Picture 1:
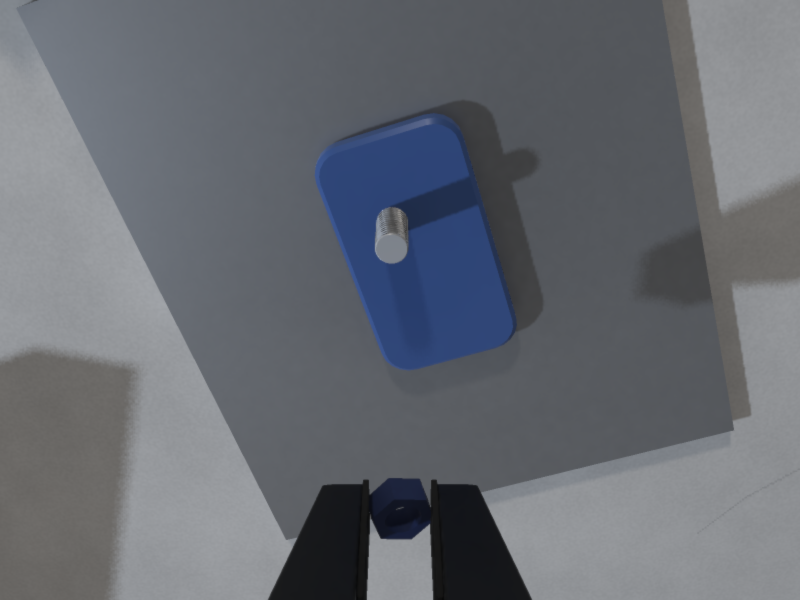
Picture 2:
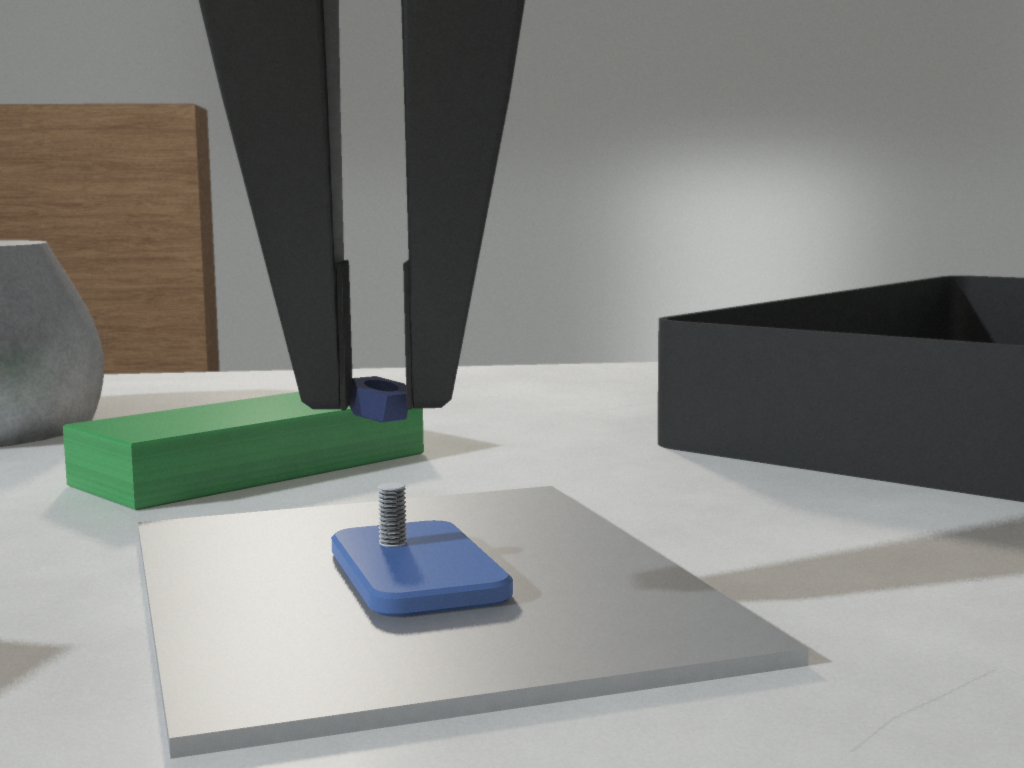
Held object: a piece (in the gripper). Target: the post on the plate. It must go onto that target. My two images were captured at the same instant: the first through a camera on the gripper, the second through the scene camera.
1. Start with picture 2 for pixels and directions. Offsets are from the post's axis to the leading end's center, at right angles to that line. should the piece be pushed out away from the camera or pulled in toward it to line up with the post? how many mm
pushed out away from the camera, 36.7 mm
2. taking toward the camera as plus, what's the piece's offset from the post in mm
+36.7 mm
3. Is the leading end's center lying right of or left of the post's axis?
left
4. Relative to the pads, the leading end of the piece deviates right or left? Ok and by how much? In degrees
12° left
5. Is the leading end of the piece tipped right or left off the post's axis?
left
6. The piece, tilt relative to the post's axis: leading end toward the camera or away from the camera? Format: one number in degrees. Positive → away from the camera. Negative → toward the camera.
+8
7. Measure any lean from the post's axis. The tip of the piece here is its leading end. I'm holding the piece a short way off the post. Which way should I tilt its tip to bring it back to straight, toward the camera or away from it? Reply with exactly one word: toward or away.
toward
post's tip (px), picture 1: (391, 249)
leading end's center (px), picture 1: (397, 497)
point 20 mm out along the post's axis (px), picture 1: (390, 303)
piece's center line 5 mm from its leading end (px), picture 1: (403, 519)
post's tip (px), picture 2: (391, 485)
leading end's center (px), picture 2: (376, 412)
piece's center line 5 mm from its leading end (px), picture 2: (381, 386)
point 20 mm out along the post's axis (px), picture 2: (389, 391)
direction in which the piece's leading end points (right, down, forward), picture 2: [-0.19, 0.94, 0.27]
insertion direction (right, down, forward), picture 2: [0.01, 0.99, 0.16]
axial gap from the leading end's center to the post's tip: 22.0 mm
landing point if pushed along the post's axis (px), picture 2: (380, 532)
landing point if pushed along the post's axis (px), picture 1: (397, 421)
